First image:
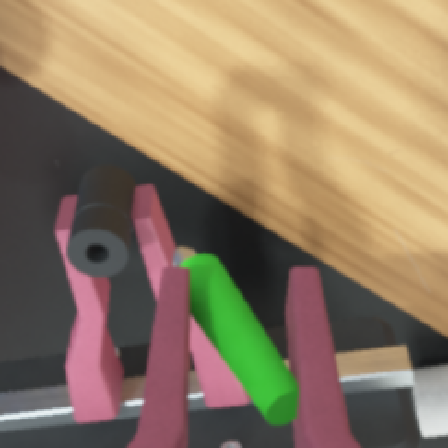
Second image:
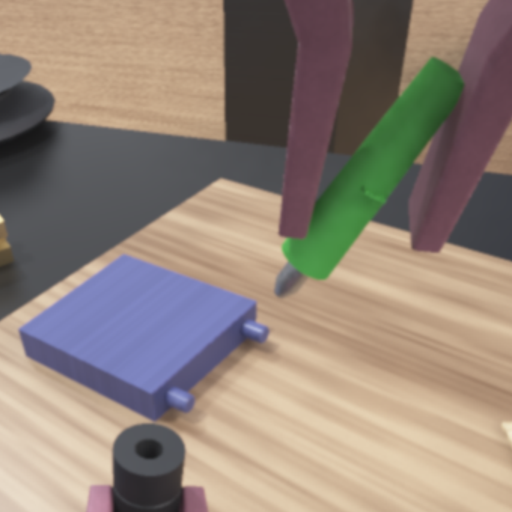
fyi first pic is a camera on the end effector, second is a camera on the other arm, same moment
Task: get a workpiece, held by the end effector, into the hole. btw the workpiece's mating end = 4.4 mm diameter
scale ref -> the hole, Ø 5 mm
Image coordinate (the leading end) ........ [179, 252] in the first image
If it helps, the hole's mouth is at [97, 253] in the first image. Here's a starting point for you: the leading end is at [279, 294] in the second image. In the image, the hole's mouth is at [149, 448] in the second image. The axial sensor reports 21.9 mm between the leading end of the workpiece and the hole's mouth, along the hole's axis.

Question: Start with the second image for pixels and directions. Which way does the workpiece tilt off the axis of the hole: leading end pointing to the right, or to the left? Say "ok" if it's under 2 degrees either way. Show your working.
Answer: Leading end at [279, 294]
30 mm back along its center line: [405, 130]
If it were straight, that would be at [317, 104]
The difference has a component of 93.6 px to the right
At about 7.57 px/mm, that's 93.6 / 7.57 = 12.4 mm
Its tail end leans asin(12.4 / 30) = 24° that way, so its leading end points to the left
Answer: Left
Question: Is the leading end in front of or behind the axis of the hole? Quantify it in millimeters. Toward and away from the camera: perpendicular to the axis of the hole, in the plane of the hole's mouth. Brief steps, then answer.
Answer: The second image: leading end at [279, 294], hole at [149, 448]
The first image: leading end at [179, 252], hole at [97, 253]
Let g be the gap along the axis, d the offset away from the second image's camera, and s the offset to the right in the second image
s ≈ 18.4 mm
In the second image it looks 26.8 mm out along the axis: 0.69 g + 0.71 d - 0.08 s = 26.8
In the first image it looks -2.6 mm out along the axis: 0.64 g - 0.75 d - 0.17 s = -2.6
Solving: g = 22.2 mm, d = 18.2 mm
Answer: Behind, 18.2 mm
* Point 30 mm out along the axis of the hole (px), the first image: [78, 361]
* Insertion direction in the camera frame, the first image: [0.02, -0.60, 0.80]
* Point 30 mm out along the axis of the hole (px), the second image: [156, 303]
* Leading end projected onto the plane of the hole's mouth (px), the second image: [259, 393]
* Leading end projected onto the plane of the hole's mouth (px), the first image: [183, 179]
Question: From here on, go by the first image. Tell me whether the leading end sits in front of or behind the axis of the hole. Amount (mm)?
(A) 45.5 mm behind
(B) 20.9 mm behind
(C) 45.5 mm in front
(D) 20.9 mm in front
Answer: D
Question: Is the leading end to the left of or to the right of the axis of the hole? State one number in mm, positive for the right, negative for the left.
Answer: 15.3
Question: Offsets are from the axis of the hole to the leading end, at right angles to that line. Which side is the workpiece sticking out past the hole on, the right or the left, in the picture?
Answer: right
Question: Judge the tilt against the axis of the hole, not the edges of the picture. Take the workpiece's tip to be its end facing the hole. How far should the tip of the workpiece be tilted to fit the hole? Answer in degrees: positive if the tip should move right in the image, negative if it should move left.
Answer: +24°
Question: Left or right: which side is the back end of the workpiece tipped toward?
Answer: Right
